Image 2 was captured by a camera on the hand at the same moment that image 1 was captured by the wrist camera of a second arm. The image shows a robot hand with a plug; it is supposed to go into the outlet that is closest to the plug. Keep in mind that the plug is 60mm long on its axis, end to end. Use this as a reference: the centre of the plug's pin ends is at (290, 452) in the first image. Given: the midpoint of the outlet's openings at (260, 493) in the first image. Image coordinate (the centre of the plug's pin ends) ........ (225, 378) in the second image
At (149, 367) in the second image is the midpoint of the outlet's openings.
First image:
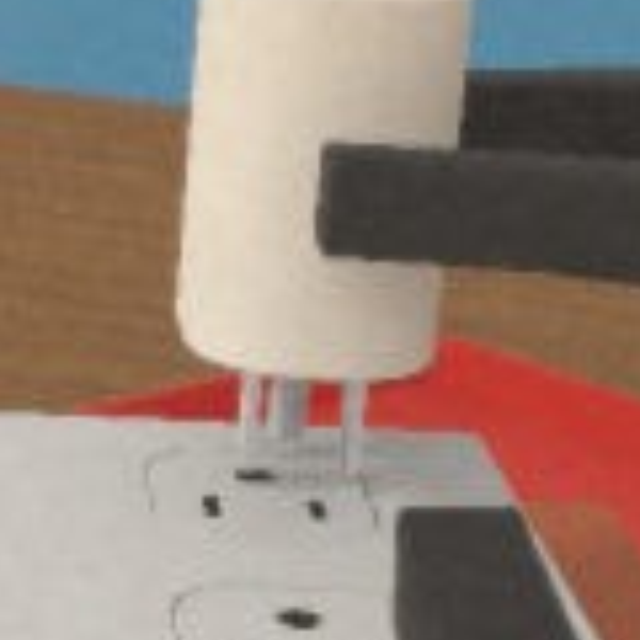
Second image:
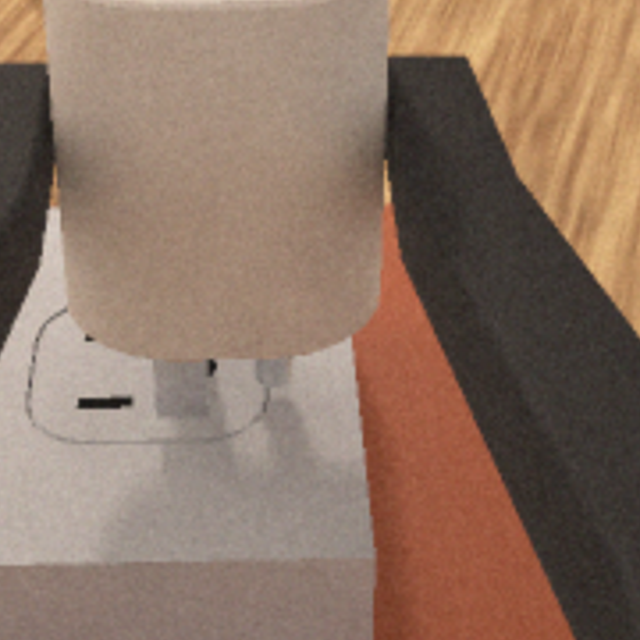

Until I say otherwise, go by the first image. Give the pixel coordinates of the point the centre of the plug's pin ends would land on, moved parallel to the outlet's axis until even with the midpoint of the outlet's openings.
(289, 467)
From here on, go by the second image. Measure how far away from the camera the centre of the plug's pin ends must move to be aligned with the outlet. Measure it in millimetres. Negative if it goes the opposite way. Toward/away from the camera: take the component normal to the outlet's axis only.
5
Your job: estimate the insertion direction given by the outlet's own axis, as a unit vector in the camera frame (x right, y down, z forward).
[0.01, 0.88, 0.47]
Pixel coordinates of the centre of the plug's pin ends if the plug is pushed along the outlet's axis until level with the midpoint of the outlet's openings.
(226, 391)
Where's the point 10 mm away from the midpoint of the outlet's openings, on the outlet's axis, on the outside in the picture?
(146, 303)
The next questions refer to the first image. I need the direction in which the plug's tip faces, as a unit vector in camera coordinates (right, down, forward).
[-0.07, 0.94, 0.33]
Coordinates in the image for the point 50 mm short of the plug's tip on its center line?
(328, 54)
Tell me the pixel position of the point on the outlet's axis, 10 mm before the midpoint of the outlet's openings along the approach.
(267, 415)
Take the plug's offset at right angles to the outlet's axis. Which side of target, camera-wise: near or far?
Far.
